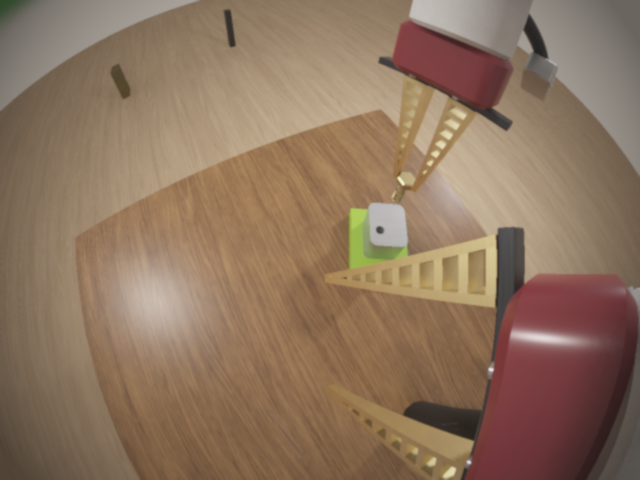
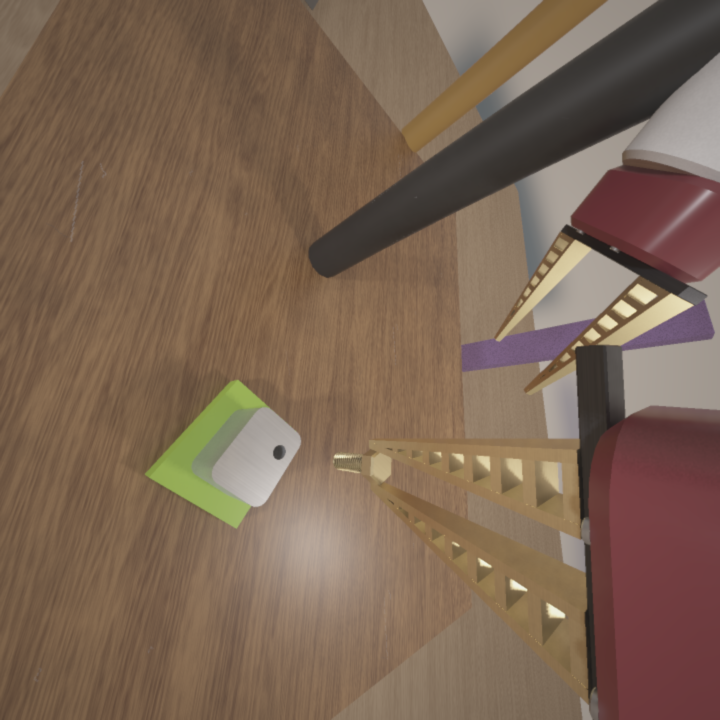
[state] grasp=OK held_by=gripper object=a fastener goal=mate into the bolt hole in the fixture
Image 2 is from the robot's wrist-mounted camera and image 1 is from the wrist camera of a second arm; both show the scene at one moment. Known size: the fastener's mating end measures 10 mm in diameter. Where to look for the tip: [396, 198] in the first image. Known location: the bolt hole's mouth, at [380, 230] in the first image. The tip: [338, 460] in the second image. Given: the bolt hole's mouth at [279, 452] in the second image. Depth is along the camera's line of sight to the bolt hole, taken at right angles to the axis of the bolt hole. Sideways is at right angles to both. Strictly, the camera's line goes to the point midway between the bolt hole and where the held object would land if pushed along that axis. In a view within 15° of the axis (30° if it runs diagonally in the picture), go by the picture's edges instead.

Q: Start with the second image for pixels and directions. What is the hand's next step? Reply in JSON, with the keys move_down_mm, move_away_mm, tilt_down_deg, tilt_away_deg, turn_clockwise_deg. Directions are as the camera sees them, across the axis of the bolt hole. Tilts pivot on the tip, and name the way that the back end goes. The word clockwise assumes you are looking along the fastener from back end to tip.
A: {"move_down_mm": -0.1, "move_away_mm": 0.0, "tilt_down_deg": 0, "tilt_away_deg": 0, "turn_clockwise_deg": 0}
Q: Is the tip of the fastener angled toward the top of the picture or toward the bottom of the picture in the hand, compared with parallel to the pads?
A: down
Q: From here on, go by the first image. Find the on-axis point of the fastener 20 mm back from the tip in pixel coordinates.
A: [402, 187]
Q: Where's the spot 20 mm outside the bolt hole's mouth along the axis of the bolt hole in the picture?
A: [384, 222]
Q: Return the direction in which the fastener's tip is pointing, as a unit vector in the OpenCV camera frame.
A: [-0.05, 0.42, 0.91]
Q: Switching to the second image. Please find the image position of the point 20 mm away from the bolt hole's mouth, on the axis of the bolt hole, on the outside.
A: [294, 454]
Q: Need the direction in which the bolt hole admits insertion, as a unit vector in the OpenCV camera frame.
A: [-0.71, 0.16, 0.69]
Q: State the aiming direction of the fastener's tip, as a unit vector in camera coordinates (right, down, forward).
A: [-0.71, 0.16, 0.69]
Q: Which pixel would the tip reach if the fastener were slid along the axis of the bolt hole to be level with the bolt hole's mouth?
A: [279, 452]
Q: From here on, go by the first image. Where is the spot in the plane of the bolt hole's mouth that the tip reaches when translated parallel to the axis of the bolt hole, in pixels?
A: [380, 230]
